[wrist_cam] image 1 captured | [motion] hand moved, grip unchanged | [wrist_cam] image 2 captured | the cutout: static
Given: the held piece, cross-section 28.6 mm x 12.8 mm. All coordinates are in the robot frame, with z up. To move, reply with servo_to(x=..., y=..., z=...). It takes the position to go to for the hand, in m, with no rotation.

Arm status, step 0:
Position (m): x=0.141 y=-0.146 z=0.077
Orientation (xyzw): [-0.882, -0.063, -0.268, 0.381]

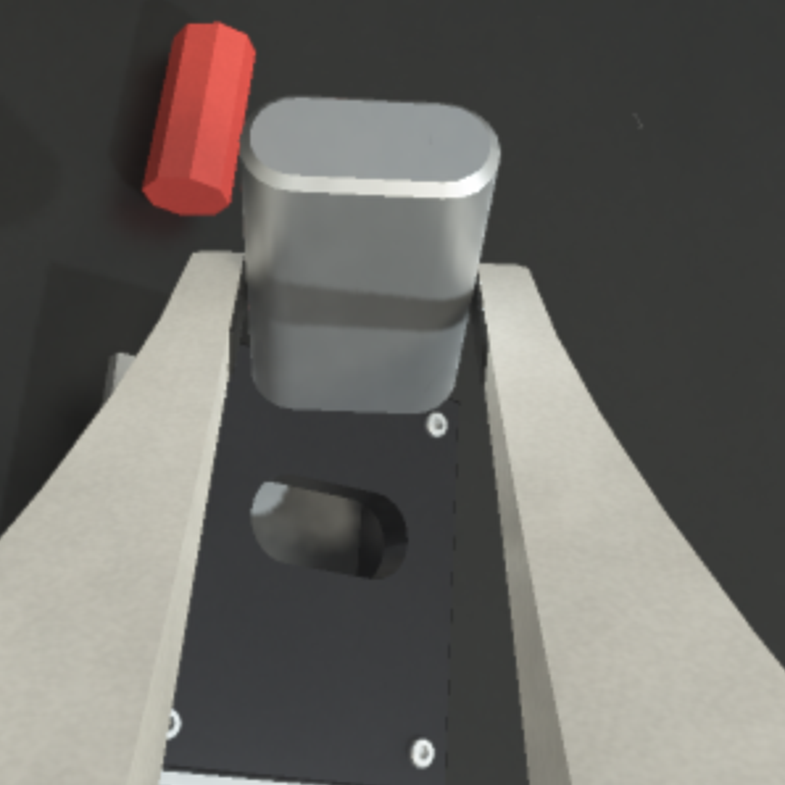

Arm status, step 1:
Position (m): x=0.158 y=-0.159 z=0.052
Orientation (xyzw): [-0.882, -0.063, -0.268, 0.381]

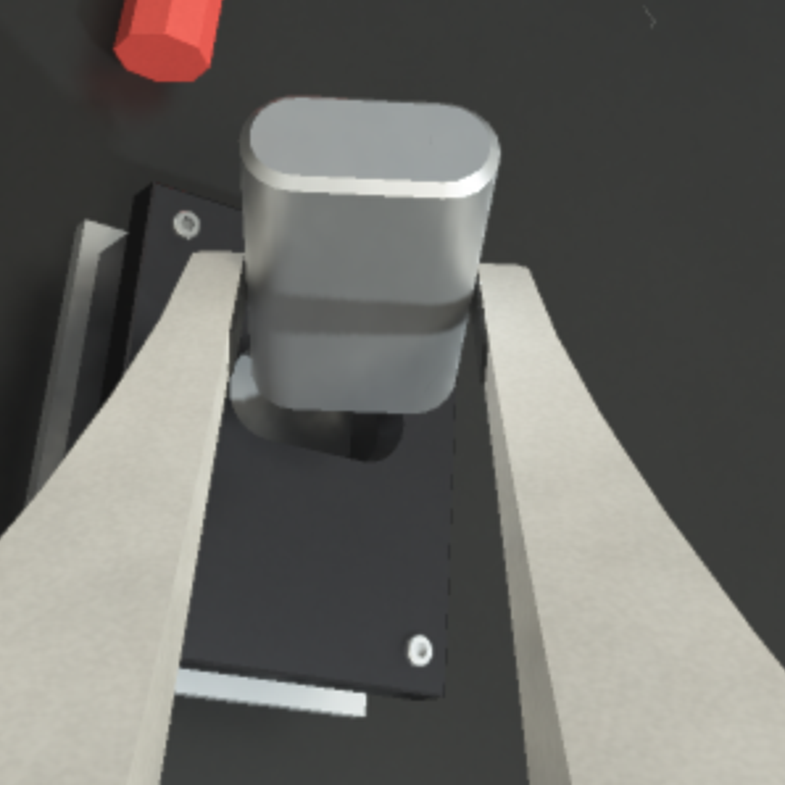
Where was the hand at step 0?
x=0.141 y=-0.146 z=0.077
